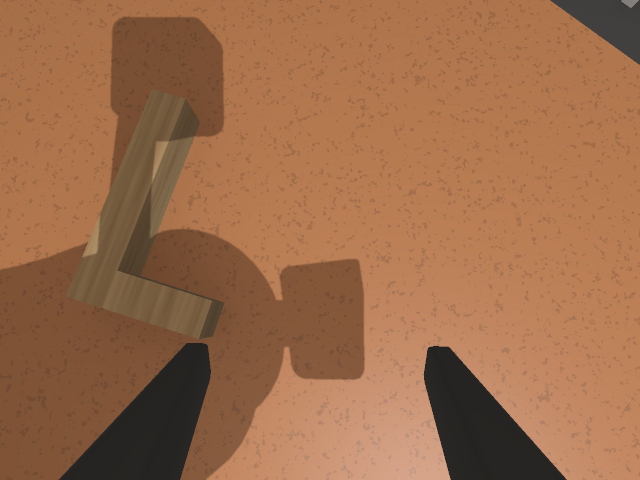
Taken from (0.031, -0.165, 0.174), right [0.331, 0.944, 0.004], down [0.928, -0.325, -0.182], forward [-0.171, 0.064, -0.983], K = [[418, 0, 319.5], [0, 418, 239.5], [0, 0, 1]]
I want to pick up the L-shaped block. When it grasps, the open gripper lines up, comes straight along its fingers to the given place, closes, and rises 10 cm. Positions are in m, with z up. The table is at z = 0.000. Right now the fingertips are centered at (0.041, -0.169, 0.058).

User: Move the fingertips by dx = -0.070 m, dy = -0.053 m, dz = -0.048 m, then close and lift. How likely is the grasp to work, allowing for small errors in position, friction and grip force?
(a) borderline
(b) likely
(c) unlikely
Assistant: b

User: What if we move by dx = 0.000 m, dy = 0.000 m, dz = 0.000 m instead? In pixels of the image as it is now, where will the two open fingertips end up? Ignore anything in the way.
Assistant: (209, 358) and (425, 361)

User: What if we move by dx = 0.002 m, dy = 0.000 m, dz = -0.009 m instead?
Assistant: (219, 361) and (419, 364)

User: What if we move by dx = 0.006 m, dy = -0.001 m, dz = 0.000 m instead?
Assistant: (210, 382) and (428, 385)
